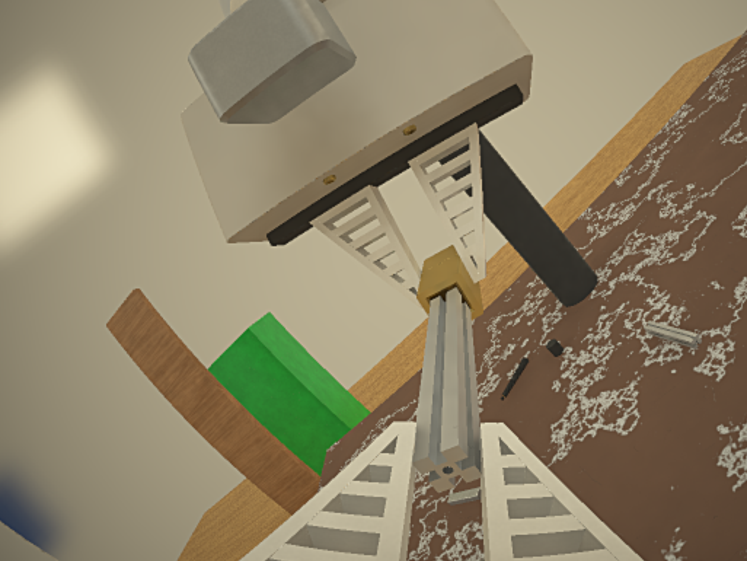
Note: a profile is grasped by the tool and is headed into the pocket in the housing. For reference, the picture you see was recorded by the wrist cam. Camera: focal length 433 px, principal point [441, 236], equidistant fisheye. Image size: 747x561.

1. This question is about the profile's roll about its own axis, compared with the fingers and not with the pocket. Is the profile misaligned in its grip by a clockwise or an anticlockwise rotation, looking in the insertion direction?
Anticlockwise
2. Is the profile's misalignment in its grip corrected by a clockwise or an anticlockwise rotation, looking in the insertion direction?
Clockwise
